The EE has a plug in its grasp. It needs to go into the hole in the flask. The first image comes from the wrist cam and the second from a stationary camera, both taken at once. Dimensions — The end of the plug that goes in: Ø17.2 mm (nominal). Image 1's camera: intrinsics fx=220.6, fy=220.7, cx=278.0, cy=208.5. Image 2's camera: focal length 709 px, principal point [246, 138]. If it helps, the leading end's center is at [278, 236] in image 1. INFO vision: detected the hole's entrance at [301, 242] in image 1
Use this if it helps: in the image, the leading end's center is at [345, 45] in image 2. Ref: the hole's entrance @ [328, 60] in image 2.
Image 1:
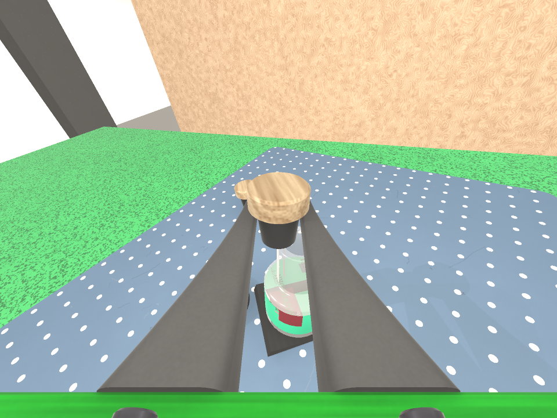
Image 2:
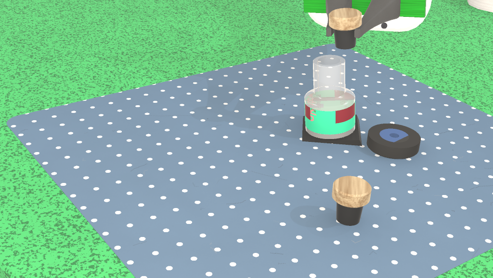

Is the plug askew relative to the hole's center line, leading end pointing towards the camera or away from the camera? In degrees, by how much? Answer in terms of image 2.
away, 1.1°

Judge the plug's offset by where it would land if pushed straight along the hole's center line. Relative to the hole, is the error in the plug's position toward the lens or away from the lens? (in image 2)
Away from the lens

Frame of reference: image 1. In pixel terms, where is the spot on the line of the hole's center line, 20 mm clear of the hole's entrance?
[304, 209]

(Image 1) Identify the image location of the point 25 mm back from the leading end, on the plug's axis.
[278, 186]

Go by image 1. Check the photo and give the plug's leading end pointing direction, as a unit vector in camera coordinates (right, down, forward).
[0.00, 0.82, 0.58]

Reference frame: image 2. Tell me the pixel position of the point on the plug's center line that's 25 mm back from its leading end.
[345, 13]

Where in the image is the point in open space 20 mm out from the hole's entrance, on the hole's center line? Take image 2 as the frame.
[328, 35]

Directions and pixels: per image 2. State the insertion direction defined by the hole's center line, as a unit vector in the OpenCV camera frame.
[0.07, 0.88, 0.47]

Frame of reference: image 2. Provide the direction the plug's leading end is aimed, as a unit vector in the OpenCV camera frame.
[0.08, 0.87, 0.48]

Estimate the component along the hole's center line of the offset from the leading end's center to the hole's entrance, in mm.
10 mm

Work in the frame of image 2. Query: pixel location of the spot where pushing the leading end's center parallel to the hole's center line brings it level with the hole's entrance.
[345, 58]

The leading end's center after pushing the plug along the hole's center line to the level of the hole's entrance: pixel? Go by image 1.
[278, 252]

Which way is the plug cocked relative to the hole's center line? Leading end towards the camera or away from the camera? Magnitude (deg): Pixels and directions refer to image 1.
towards, 1.1°
